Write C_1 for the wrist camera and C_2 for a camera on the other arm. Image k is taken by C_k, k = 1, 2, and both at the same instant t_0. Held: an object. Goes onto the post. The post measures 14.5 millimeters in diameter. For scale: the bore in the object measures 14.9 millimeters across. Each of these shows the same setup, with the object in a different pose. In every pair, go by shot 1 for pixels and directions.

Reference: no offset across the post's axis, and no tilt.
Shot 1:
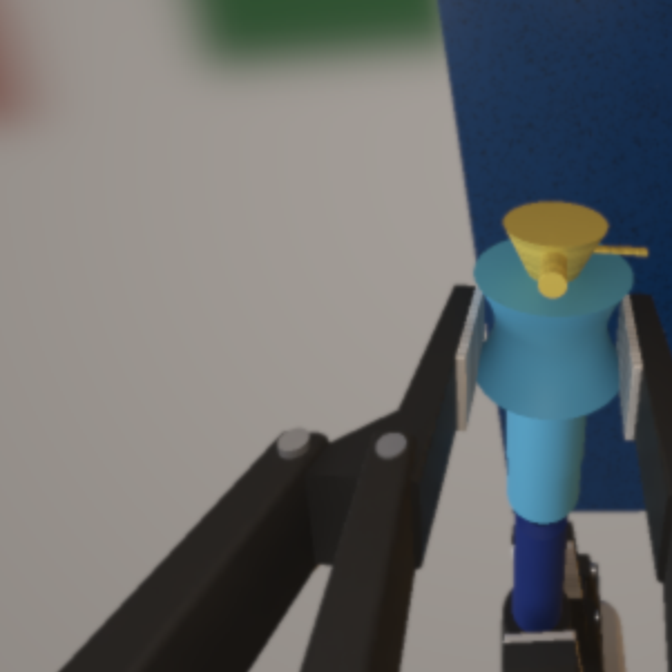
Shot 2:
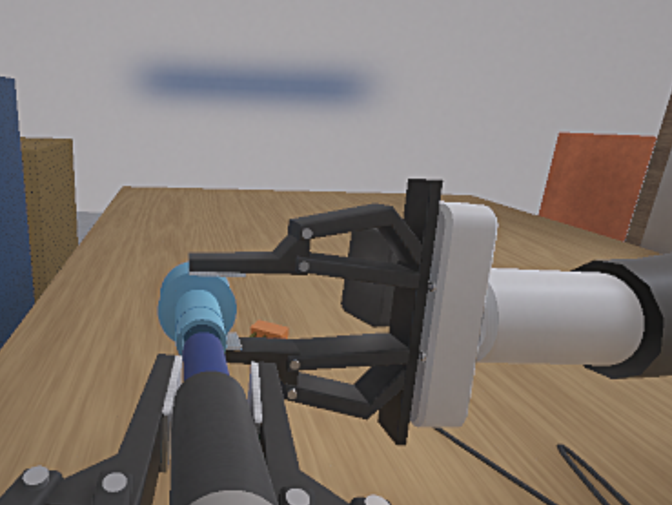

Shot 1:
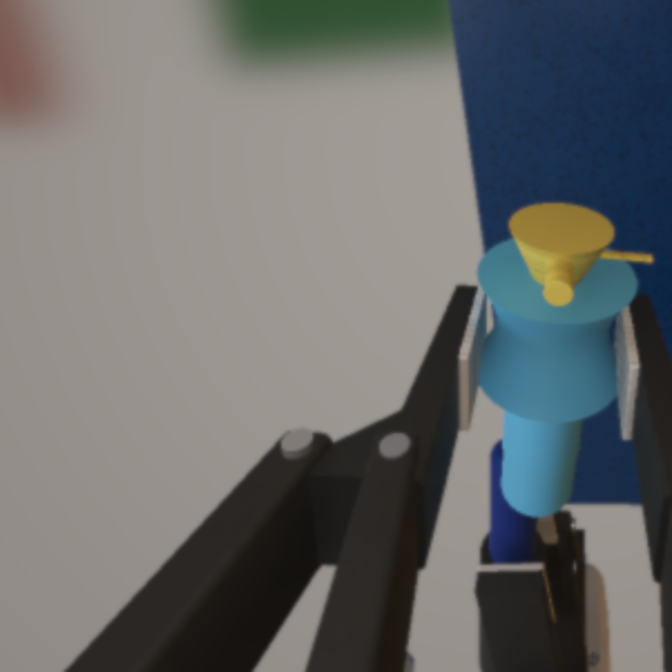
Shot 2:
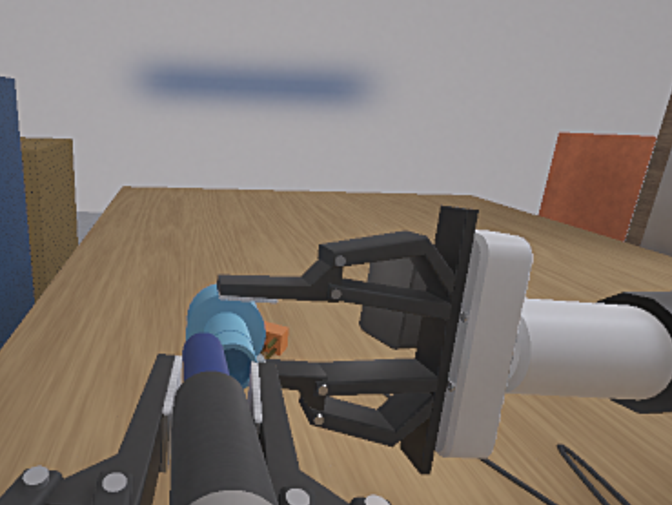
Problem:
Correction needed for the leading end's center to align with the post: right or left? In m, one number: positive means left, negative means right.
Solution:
0.0063
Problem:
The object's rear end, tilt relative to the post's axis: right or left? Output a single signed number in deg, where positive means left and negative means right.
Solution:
-2
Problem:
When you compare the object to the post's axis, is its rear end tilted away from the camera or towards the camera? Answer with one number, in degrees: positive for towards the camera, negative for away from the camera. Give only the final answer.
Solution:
3
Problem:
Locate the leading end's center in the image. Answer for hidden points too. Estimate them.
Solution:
(536, 483)

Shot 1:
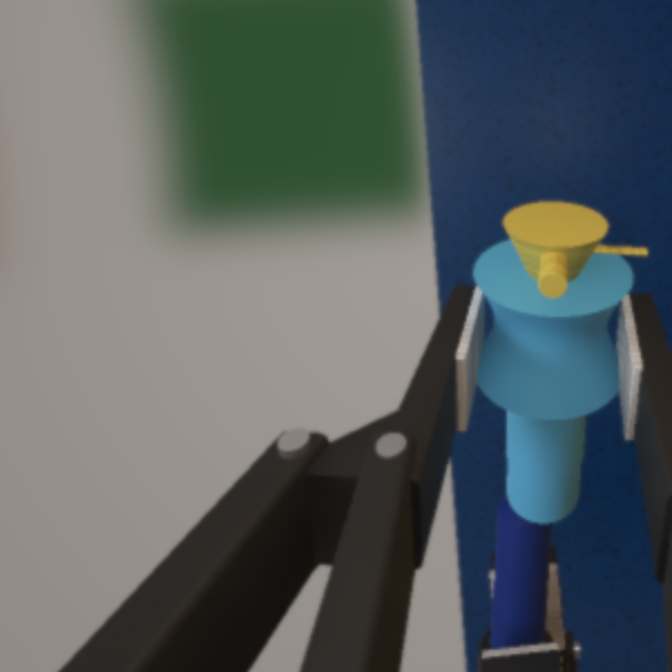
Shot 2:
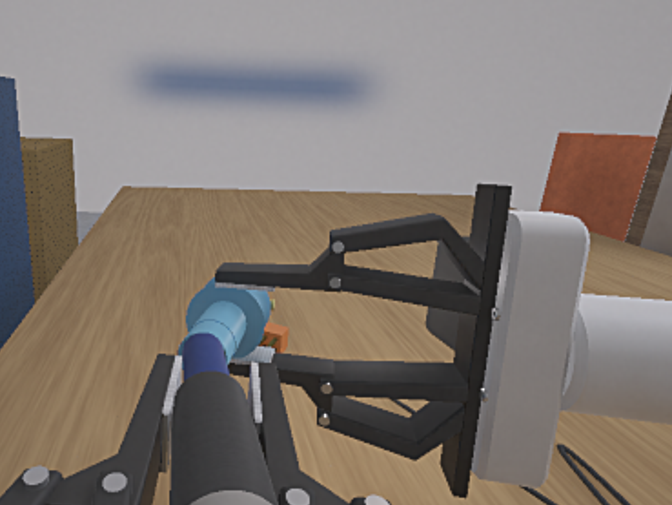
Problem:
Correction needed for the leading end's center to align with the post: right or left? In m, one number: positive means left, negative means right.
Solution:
0.0044
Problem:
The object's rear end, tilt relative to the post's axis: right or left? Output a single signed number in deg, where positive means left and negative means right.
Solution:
1
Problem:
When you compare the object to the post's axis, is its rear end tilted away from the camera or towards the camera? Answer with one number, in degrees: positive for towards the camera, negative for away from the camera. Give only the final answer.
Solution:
17
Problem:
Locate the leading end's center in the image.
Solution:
(542, 490)

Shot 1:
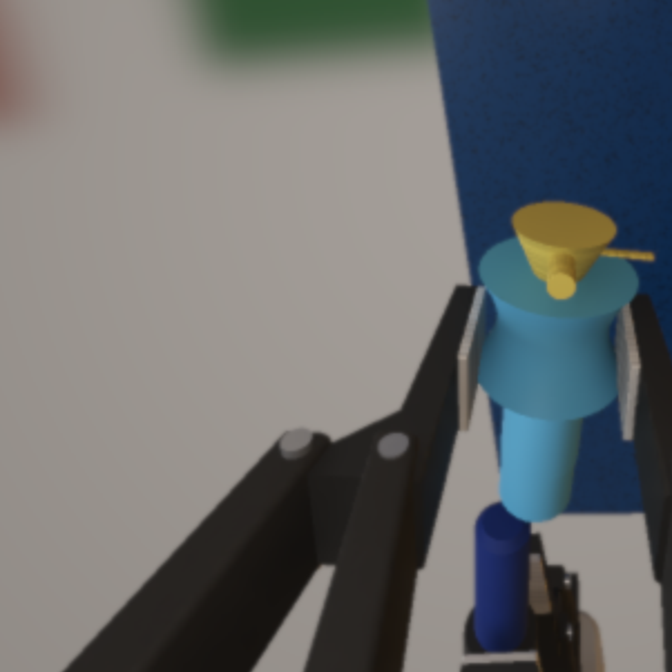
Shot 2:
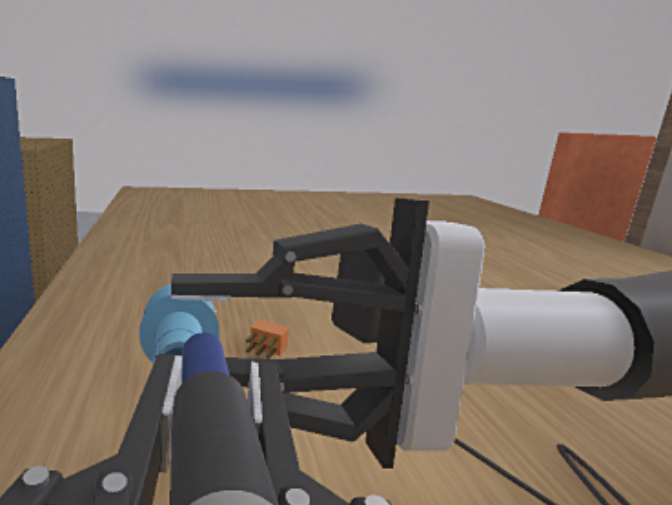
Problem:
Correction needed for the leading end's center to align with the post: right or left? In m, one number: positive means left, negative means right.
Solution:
0.0079
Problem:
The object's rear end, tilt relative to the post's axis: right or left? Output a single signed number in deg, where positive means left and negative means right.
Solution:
-3
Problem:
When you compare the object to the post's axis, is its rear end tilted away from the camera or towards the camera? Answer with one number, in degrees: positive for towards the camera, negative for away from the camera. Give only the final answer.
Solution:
0
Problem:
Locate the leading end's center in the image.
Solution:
(534, 489)

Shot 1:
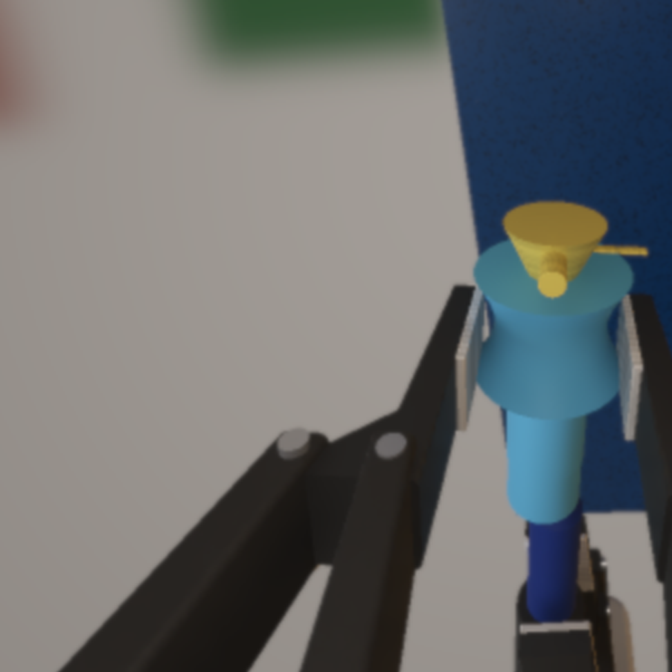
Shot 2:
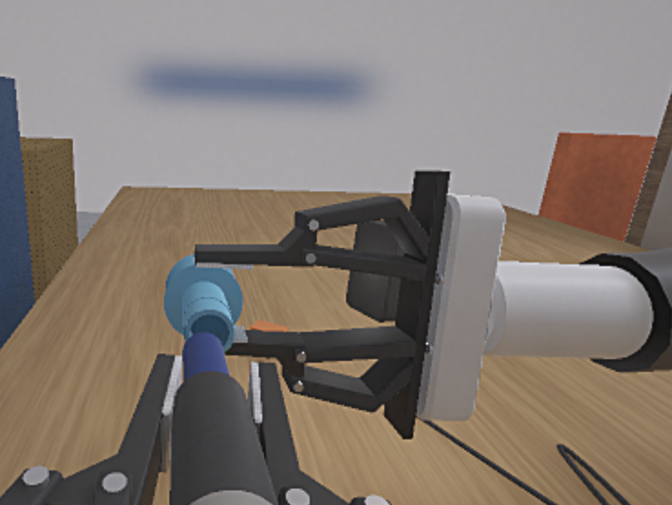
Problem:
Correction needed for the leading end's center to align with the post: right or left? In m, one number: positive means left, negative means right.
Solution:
-0.0039
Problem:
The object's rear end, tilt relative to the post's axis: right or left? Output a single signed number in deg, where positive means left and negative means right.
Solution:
0
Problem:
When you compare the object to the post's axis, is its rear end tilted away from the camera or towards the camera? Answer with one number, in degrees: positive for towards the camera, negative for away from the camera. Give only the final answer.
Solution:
0
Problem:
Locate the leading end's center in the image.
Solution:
(543, 491)

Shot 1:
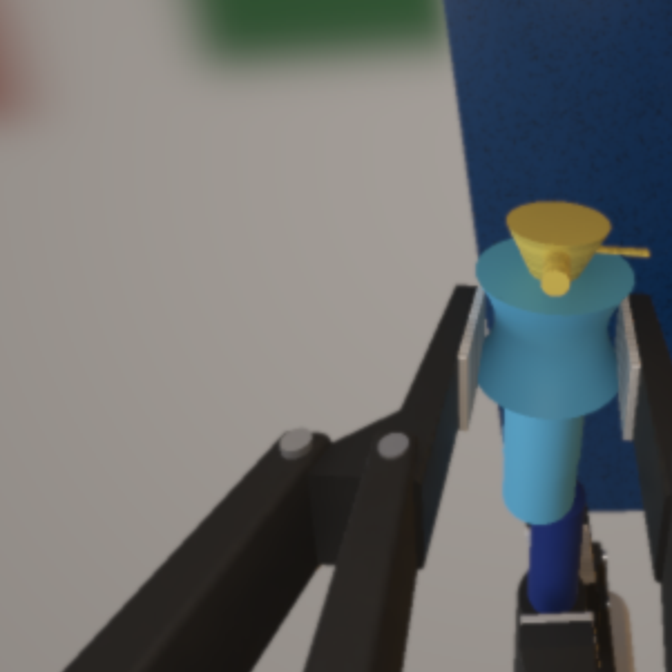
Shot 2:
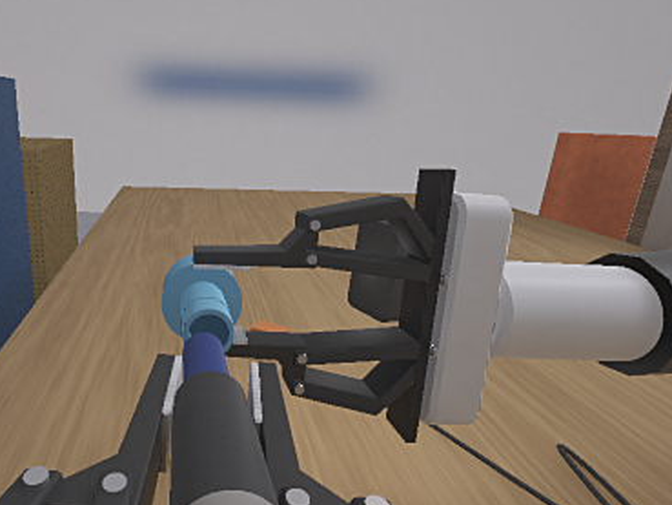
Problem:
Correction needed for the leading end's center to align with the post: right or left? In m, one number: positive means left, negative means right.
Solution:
-0.0056
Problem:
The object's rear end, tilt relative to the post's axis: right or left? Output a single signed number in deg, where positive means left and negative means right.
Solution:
-1
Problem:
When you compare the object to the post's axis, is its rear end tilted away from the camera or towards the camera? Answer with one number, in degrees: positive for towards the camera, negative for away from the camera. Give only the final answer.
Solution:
0
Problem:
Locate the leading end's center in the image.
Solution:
(538, 491)
